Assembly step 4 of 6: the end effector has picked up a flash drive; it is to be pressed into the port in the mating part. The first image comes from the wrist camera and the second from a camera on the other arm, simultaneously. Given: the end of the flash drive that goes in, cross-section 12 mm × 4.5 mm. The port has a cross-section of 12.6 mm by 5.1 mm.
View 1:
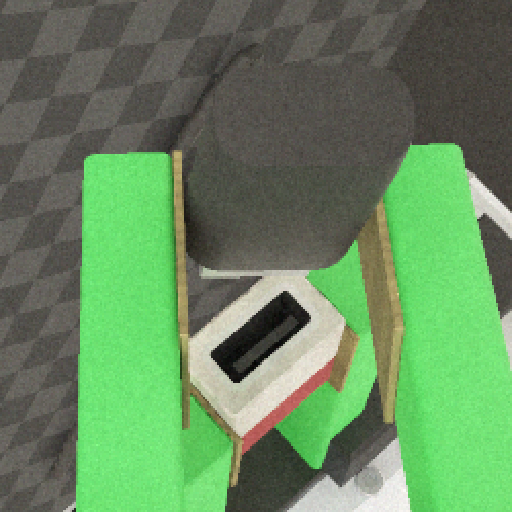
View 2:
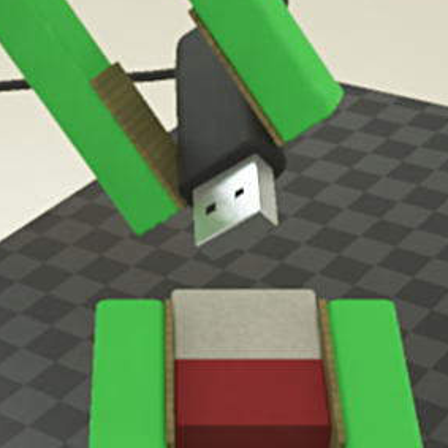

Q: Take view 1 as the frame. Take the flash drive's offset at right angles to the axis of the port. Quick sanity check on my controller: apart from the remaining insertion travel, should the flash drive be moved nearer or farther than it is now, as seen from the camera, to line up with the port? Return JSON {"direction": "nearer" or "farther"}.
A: {"direction": "nearer"}
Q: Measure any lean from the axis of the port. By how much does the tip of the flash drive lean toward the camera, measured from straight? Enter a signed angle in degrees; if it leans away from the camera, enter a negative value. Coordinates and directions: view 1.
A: -5°
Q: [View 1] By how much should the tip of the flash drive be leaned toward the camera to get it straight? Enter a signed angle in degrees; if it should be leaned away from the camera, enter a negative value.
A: 5°
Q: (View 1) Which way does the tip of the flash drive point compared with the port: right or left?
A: Left
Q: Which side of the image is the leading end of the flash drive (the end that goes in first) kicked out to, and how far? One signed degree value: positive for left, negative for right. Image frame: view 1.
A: 4°
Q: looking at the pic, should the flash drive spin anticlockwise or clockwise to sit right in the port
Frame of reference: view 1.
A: anticlockwise
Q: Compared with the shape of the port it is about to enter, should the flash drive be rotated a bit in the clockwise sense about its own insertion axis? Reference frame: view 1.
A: No
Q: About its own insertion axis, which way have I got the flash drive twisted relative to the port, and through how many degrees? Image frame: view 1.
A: Clockwise, through 39 degrees.
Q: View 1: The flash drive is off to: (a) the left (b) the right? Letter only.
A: a
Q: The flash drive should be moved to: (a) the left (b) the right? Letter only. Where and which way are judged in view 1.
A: b
